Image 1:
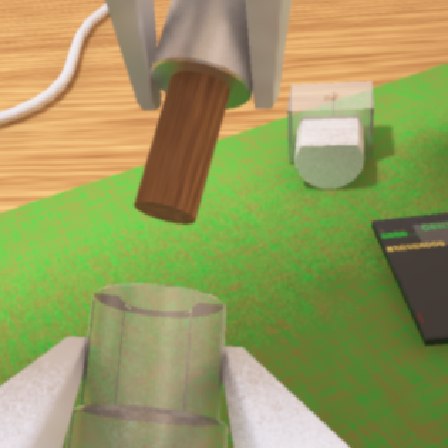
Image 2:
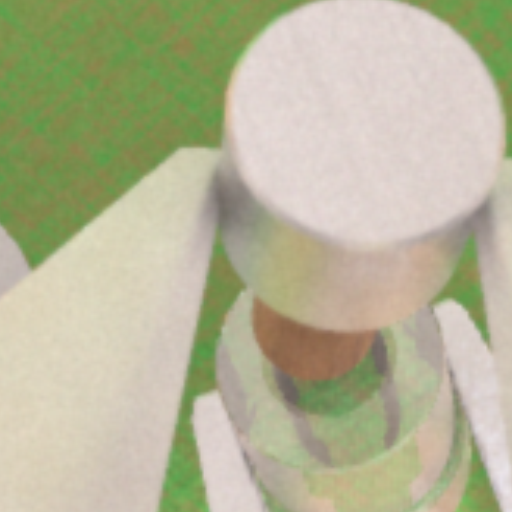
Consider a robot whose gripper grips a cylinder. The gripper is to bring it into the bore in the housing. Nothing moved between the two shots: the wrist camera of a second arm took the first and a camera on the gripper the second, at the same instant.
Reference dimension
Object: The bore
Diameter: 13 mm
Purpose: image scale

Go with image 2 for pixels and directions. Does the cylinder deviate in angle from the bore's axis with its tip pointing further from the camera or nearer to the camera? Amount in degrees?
Further, 6°
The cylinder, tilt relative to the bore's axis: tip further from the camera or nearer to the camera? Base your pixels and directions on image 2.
Further
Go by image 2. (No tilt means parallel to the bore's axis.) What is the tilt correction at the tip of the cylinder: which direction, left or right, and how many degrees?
Right, 11°
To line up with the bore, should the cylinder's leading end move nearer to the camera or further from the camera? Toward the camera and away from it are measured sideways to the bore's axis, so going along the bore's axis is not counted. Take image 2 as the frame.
Further
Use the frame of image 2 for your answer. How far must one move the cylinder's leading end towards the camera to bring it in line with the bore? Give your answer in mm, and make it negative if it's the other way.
-3
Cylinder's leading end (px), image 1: (164, 213)
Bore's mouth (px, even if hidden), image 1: (158, 301)
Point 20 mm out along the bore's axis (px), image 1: (167, 205)
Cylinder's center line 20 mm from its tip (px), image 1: (190, 121)
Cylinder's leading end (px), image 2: (313, 318)
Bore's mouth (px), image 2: (328, 354)
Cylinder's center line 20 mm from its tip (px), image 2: (332, 244)
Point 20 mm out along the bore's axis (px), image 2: (305, 282)
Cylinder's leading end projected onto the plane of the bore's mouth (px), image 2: (332, 378)
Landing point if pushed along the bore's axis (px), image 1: (156, 298)
